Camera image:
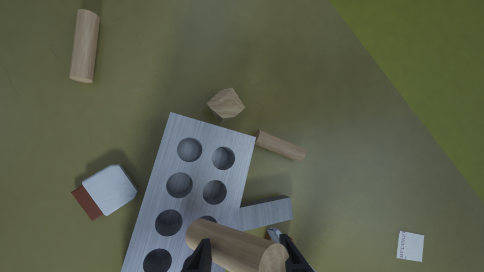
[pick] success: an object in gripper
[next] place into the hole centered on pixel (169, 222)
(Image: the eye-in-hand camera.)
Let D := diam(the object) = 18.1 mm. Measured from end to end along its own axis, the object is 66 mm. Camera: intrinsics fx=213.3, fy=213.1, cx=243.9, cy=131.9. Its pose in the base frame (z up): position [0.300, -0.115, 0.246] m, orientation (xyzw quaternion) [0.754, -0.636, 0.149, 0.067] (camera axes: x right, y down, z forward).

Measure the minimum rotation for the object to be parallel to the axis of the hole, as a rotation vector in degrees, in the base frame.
[-20, -8, 0]
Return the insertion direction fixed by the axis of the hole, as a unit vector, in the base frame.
[0.00, 0.00, -1.00]
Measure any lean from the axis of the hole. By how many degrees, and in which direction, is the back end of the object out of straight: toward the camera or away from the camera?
2°, toward the camera
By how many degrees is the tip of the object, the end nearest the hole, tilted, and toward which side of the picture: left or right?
21° to the left
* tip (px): (198, 233)
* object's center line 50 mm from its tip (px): (249, 256)
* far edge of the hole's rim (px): (170, 236)
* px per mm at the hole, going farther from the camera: 1.3
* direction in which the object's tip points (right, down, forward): [-0.63, 0.16, 0.76]
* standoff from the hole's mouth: 35 mm
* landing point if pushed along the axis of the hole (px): (194, 217)
